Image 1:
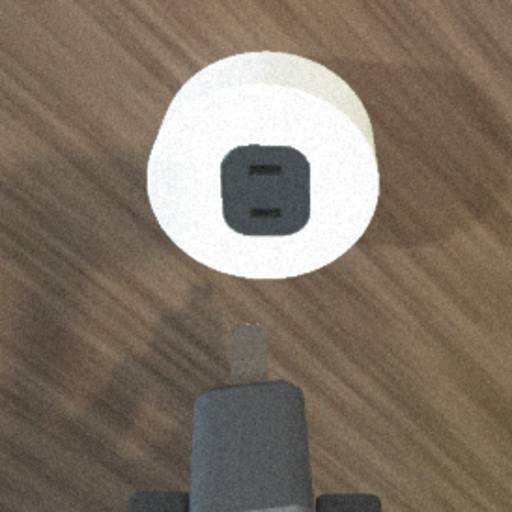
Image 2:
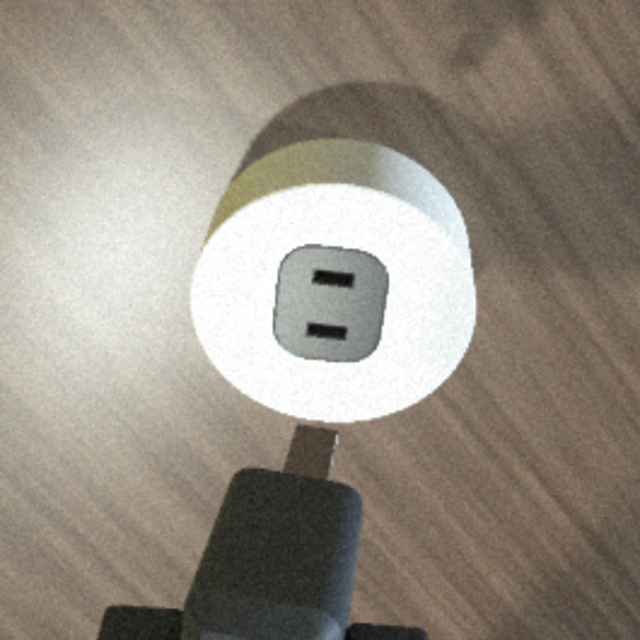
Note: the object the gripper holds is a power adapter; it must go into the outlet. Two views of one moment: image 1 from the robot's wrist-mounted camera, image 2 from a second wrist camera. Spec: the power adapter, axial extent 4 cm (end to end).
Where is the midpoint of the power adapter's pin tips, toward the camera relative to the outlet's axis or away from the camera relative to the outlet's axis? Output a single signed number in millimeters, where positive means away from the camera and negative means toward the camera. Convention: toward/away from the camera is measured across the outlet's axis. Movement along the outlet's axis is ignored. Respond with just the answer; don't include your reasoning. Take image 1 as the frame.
4.4
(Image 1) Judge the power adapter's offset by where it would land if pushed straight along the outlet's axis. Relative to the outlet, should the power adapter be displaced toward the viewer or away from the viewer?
Toward the viewer
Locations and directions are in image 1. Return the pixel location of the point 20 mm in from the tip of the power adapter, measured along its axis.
(252, 447)
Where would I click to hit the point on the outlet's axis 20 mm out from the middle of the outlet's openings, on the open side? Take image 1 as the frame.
(259, 244)
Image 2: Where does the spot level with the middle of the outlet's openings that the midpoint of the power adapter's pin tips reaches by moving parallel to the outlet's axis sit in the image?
(333, 286)
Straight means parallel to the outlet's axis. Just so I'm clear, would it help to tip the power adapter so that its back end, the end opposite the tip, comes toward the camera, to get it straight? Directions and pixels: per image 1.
Yes
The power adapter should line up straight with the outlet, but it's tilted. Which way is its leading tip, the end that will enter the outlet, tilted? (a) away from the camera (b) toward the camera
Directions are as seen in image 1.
b
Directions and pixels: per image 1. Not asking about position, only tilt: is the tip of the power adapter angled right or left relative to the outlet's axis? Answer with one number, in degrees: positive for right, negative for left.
-6
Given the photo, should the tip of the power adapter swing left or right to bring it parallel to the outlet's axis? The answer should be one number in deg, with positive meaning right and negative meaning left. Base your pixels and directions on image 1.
6
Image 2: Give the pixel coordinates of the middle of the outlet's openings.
(329, 305)
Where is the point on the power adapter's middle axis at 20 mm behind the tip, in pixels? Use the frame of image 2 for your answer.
(286, 568)
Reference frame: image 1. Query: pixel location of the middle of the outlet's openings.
(265, 192)
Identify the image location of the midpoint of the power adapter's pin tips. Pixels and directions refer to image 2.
(313, 464)
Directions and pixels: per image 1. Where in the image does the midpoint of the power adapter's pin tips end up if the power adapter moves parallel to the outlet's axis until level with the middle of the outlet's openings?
(265, 207)
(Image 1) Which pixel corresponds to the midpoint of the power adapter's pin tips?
(250, 348)
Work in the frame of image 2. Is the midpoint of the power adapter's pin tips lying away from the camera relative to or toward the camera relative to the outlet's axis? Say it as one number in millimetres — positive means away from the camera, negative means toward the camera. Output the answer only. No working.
-4.4
